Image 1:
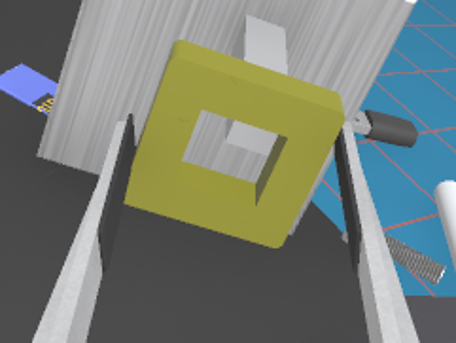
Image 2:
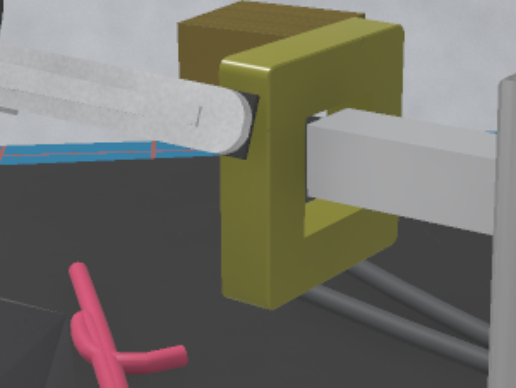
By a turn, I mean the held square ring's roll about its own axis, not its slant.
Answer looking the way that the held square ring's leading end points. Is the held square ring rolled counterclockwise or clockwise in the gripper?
Clockwise
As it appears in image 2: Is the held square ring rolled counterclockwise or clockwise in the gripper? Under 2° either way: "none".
Counterclockwise
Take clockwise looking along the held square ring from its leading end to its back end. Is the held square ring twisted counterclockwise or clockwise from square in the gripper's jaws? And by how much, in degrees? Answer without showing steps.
Counterclockwise, 21°
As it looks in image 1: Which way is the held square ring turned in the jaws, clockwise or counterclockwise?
Clockwise
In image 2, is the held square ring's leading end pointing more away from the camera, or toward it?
Toward
